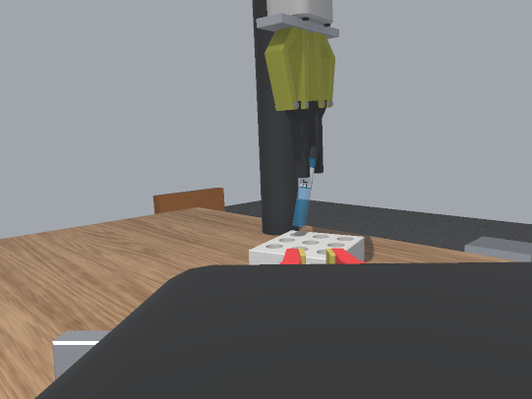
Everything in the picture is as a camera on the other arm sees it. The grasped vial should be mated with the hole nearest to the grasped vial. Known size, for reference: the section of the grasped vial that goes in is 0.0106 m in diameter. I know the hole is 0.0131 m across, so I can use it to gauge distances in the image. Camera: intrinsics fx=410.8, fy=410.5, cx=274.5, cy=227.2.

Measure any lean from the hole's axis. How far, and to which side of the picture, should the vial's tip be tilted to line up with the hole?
10° to the right

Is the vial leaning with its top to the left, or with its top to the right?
Top to the right

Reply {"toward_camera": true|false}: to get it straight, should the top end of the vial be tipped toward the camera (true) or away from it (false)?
{"toward_camera": true}

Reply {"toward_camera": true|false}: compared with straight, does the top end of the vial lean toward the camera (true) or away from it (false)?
{"toward_camera": false}
